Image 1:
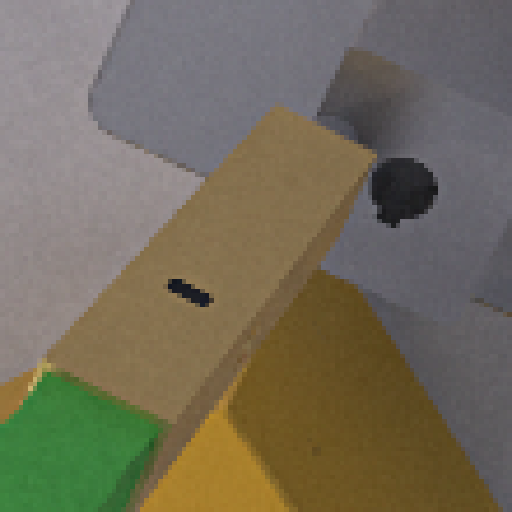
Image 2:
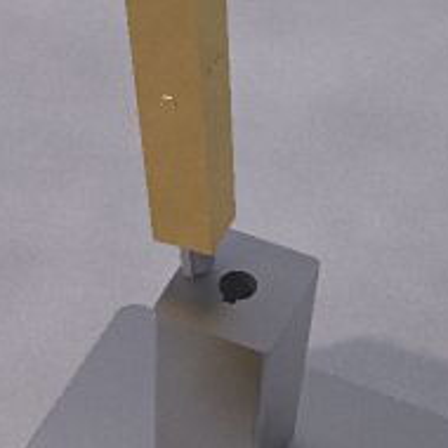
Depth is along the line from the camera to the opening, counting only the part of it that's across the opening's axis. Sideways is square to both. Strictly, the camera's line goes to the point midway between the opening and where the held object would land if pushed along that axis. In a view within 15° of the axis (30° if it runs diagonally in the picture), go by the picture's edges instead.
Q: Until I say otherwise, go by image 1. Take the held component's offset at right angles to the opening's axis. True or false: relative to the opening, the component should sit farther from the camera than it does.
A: True
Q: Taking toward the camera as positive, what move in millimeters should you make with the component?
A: -0.9 mm
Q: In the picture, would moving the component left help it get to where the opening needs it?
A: No
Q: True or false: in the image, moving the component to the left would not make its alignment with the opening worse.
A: False
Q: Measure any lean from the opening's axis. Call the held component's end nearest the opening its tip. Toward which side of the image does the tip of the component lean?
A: Right
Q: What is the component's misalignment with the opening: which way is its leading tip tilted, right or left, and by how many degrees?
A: Right, 5 degrees
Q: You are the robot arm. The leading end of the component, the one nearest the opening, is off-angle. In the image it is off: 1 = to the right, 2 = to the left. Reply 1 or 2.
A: 1
